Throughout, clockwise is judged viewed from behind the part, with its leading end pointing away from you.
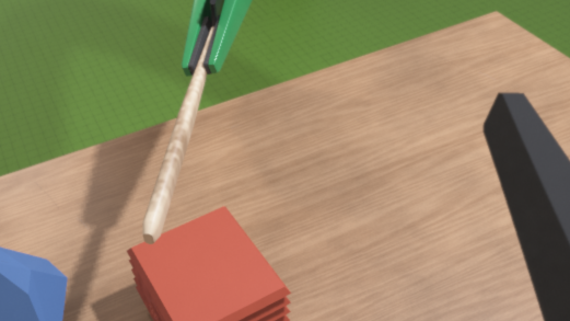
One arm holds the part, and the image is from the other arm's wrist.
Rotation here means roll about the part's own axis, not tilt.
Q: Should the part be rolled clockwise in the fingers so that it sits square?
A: yes
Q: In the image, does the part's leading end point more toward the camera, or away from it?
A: toward
